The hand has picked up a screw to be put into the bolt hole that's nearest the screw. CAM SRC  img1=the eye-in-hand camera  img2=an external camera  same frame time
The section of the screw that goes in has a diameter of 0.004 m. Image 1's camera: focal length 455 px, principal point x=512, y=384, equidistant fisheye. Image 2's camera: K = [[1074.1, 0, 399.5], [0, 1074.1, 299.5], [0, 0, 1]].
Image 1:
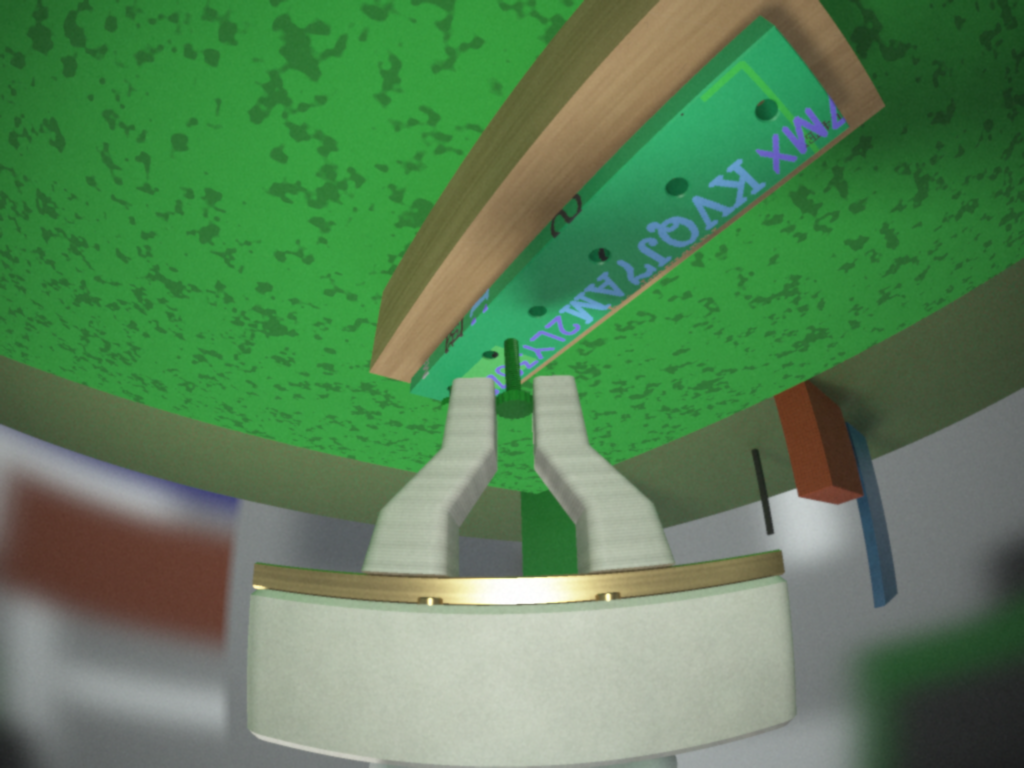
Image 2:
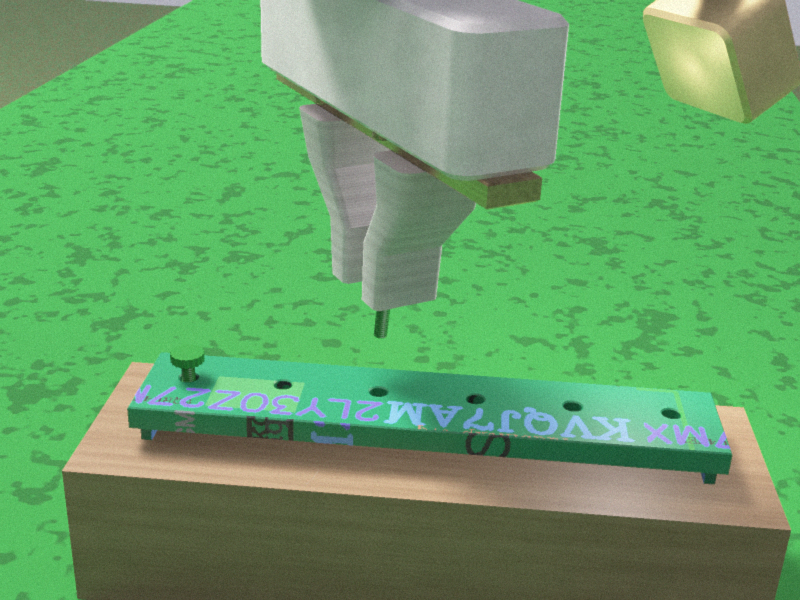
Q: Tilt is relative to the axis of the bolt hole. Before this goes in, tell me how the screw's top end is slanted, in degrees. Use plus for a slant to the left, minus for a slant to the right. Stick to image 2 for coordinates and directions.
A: -4°

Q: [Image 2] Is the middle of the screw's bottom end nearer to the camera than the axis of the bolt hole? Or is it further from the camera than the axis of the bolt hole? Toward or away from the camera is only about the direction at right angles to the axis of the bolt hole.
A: Further

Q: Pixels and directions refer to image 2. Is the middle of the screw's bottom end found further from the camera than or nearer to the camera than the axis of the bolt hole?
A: Further
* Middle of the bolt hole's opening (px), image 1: x=538, y=312
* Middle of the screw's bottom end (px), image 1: x=511, y=342
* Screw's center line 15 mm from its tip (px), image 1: x=513, y=390
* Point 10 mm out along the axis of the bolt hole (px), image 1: x=540, y=340
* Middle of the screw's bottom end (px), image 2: x=380, y=335
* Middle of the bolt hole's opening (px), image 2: x=378, y=391
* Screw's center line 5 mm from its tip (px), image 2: x=382, y=320
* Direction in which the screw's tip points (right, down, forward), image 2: [-0.11, 0.90, 0.42]
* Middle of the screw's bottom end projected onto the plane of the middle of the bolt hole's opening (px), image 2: x=379, y=375
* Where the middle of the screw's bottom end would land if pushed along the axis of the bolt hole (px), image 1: x=510, y=303
